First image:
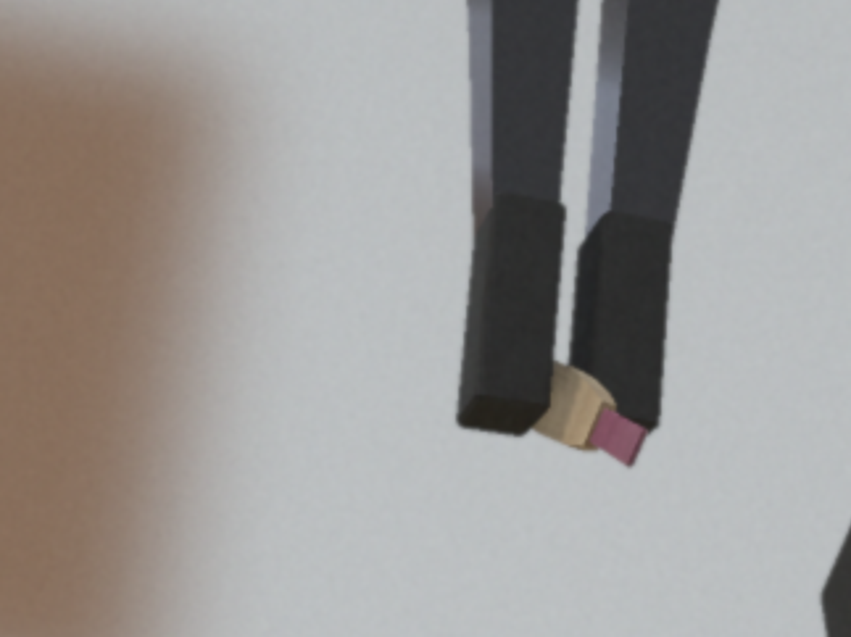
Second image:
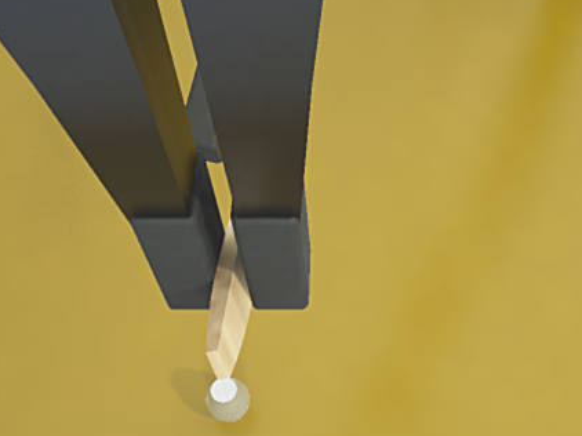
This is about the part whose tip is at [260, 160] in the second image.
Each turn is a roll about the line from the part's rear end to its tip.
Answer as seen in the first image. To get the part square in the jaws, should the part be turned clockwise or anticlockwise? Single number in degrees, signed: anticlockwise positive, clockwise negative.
13

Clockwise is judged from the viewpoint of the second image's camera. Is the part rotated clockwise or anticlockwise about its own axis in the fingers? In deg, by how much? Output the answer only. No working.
13° anticlockwise

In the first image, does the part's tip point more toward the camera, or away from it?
toward

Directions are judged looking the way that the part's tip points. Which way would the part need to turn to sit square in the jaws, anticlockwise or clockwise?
clockwise
